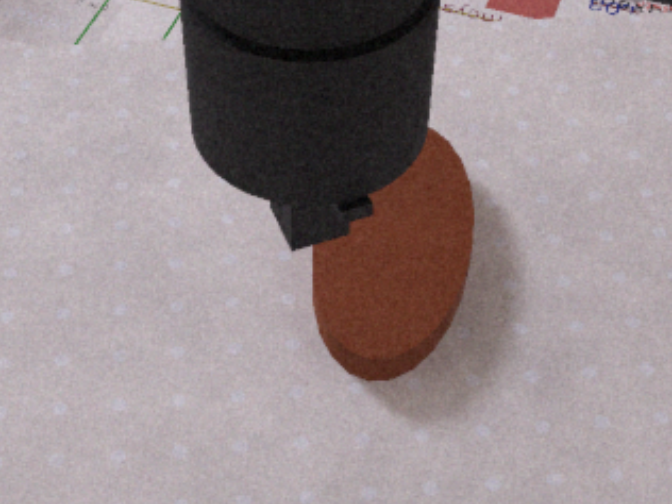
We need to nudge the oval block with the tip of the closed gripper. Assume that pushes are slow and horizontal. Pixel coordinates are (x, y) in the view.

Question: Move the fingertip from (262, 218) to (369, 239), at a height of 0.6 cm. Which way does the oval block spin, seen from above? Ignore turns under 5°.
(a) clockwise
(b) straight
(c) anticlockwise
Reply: b

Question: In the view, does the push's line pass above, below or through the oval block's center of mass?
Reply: Through it

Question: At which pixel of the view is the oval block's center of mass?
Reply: (393, 243)

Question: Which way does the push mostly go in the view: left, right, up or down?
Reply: right
